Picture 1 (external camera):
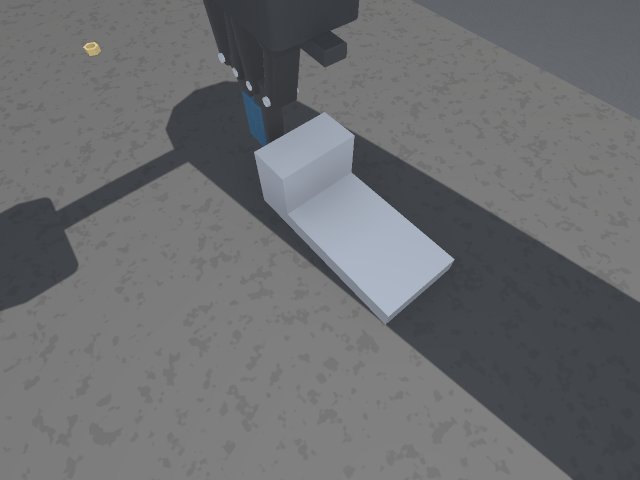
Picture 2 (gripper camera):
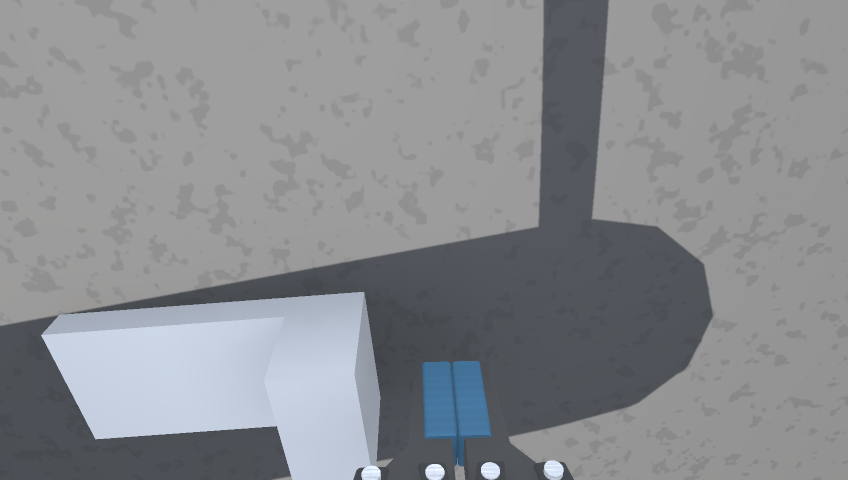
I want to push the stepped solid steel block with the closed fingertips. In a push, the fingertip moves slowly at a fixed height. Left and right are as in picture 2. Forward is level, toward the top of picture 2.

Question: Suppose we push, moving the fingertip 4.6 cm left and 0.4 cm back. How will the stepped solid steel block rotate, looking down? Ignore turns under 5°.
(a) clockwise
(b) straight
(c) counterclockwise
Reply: b

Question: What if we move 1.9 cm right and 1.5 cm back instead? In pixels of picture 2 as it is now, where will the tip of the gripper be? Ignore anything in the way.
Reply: [508, 411]

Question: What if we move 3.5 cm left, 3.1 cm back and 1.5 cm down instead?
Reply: [347, 415]

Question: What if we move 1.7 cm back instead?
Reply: [449, 416]
